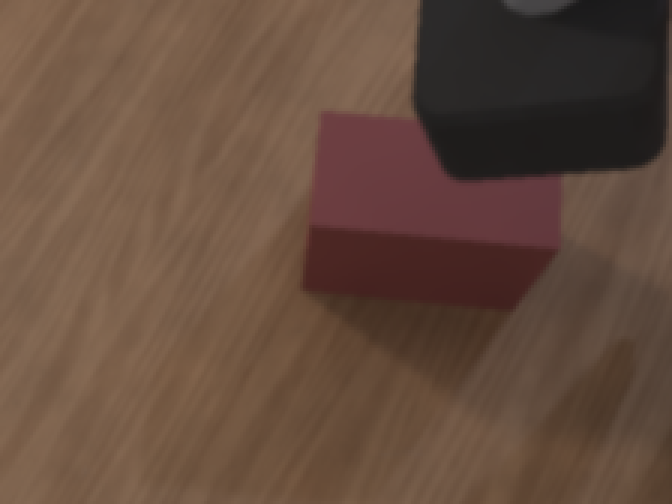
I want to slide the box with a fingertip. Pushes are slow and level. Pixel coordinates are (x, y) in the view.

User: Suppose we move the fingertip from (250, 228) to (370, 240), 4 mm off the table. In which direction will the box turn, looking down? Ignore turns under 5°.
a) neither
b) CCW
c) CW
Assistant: a
